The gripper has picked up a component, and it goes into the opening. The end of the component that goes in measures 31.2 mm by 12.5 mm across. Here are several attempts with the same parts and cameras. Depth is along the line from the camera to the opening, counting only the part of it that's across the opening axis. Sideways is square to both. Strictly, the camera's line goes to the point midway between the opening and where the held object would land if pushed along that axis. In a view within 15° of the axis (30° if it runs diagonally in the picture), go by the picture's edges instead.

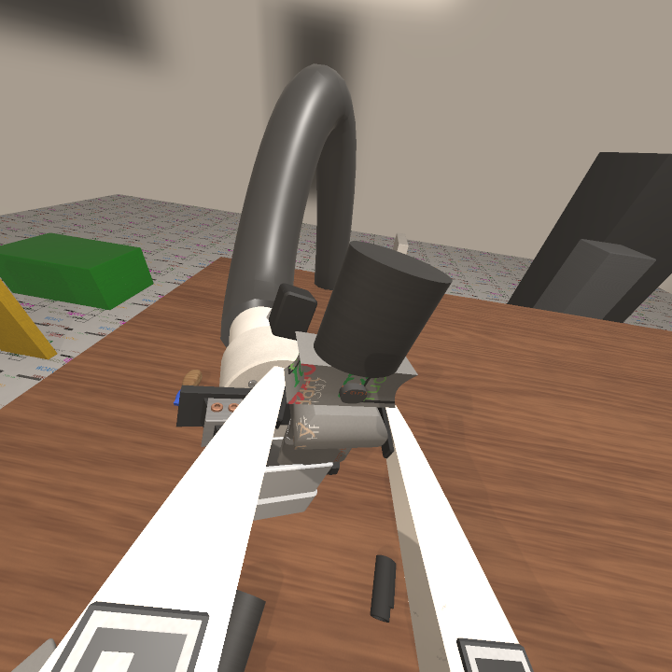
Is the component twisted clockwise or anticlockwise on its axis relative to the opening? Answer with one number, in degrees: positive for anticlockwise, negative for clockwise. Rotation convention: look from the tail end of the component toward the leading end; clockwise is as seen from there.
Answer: -3

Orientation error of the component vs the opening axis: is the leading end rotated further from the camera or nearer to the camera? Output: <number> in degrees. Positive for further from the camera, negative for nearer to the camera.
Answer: 1

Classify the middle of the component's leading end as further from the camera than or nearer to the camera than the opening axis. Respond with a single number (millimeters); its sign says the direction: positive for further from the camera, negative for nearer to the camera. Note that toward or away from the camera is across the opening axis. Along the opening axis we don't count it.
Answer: 2.5

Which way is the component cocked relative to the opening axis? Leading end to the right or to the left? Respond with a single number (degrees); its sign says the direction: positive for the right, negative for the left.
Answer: 2

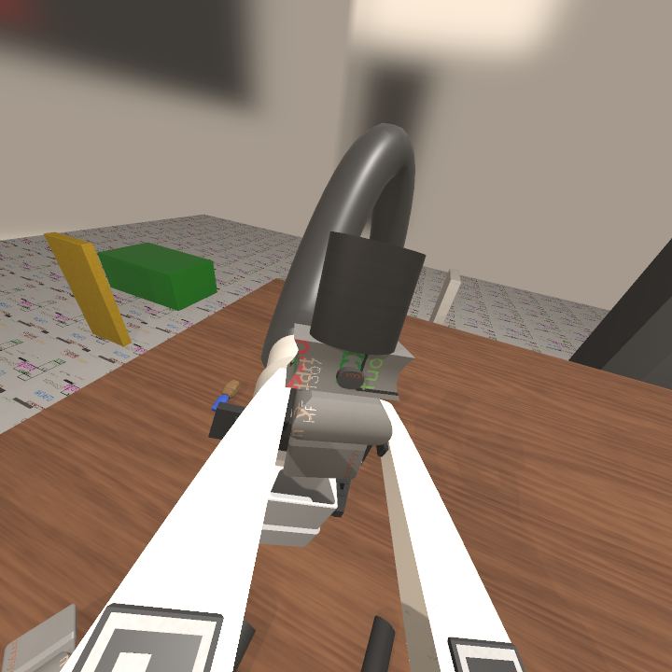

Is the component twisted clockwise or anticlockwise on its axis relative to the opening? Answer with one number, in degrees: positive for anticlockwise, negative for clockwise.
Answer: 0

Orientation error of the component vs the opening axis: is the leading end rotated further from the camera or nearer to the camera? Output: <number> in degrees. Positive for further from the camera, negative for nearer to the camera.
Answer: -6

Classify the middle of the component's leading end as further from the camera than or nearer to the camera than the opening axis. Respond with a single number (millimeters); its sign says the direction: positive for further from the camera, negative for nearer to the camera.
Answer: -2.5

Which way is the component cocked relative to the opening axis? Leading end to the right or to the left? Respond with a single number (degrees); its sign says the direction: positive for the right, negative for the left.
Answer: 15

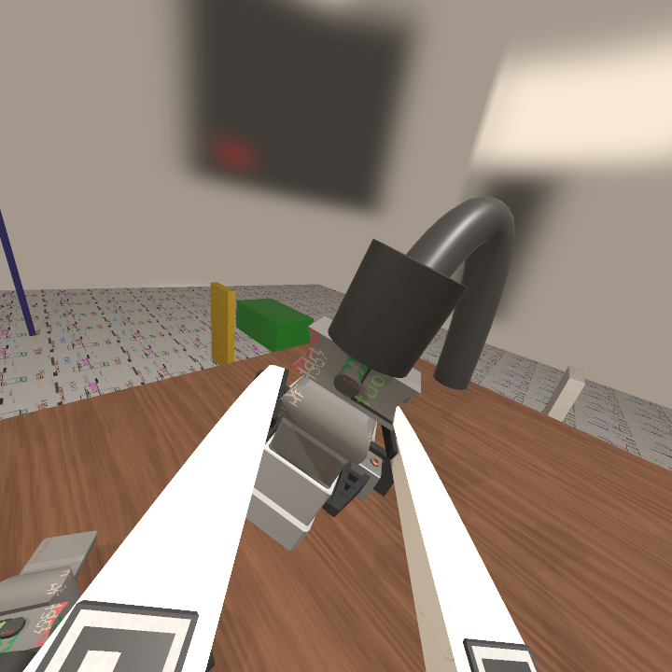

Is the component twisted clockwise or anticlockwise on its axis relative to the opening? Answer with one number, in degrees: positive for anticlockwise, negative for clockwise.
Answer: 0

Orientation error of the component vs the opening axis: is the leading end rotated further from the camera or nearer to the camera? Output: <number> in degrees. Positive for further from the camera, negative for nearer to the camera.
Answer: 0

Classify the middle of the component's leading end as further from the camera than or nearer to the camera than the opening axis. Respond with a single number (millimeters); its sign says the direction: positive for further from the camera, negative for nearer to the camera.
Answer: 0.0

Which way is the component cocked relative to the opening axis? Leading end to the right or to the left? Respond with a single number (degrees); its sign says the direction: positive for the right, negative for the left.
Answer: 0

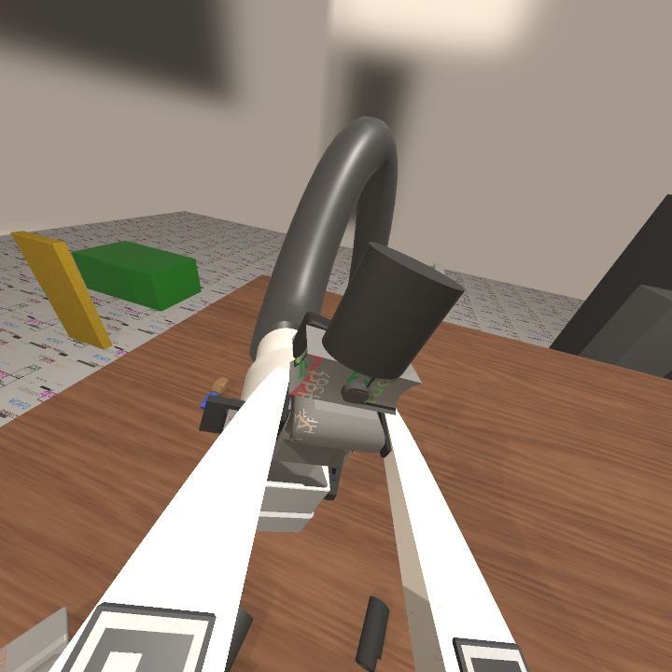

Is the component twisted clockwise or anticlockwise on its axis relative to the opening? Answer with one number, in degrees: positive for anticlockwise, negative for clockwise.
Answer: 1

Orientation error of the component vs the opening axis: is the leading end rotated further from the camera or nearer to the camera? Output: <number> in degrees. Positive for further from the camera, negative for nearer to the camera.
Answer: 0

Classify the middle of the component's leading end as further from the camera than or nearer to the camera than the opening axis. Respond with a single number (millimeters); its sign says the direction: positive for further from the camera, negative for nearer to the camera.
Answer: -1.6

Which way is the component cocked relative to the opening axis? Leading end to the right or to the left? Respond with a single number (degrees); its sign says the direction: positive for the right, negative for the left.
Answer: 0
